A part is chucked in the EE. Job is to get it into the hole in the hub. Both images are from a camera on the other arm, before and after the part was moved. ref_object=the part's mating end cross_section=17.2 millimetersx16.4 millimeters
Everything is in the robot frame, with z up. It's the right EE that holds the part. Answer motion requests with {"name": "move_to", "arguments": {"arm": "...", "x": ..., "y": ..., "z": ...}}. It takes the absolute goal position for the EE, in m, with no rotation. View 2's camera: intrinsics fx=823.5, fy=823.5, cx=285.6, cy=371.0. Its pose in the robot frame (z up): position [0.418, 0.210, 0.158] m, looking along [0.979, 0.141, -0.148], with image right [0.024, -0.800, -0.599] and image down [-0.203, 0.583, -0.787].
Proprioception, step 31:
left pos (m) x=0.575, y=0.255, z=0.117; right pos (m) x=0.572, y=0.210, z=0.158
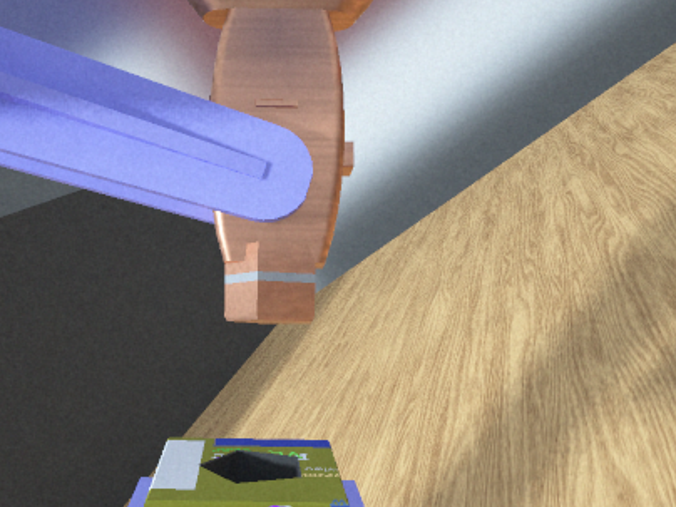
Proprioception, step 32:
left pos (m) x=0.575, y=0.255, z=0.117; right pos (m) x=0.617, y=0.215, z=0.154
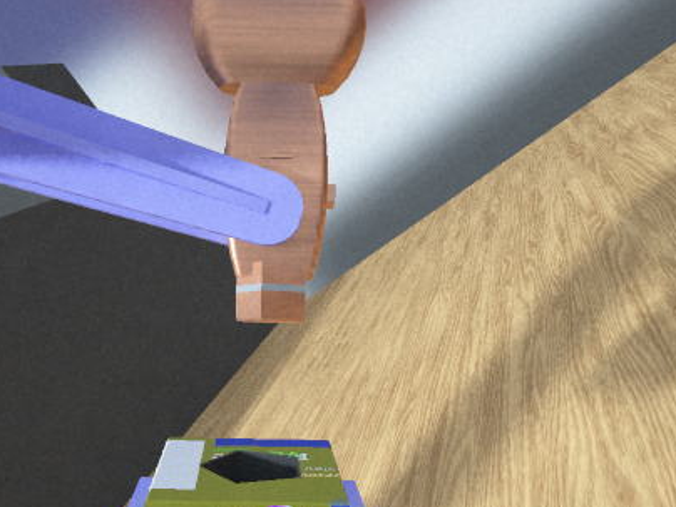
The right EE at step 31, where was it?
x=0.572, y=0.210, z=0.158
